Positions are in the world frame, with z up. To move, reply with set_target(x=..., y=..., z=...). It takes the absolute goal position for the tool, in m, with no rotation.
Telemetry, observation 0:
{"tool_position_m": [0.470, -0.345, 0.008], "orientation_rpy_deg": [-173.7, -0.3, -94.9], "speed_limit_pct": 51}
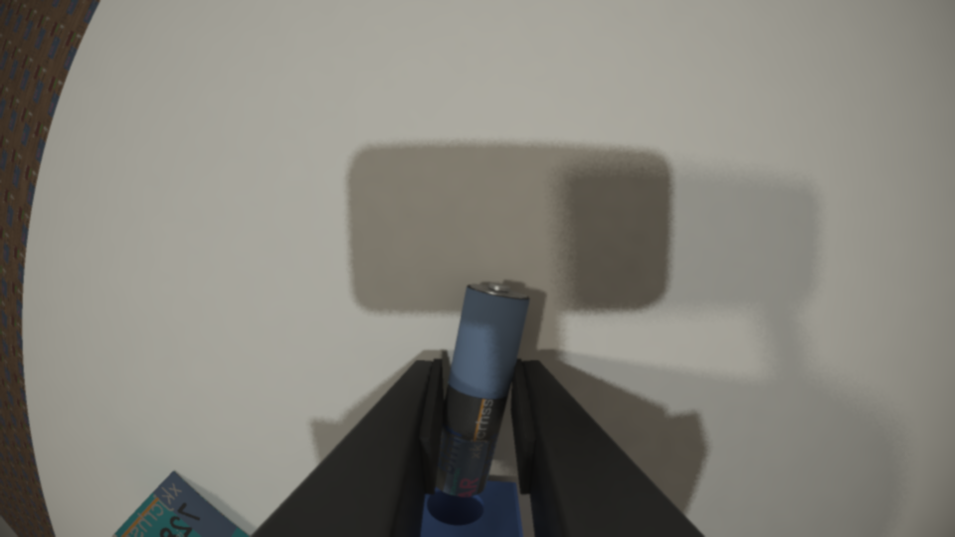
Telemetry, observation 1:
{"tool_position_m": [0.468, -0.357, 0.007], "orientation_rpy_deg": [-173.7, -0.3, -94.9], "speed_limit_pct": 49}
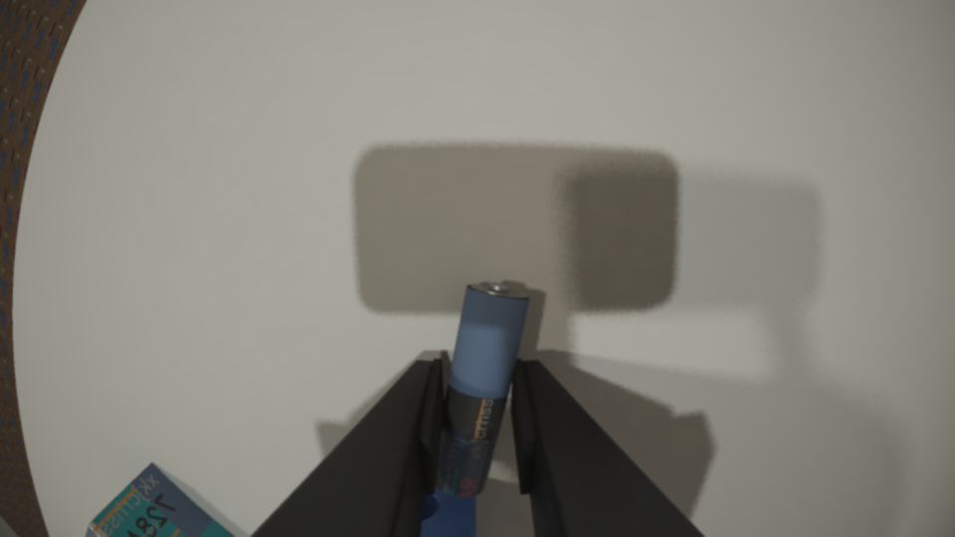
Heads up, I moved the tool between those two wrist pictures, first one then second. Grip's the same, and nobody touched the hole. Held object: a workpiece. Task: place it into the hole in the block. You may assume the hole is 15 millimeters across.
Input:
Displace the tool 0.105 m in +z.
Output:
set_target(x=0.468, y=-0.357, z=0.112)
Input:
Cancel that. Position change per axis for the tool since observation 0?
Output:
[-0.002, -0.012, -0.001]
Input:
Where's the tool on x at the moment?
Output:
0.468 m
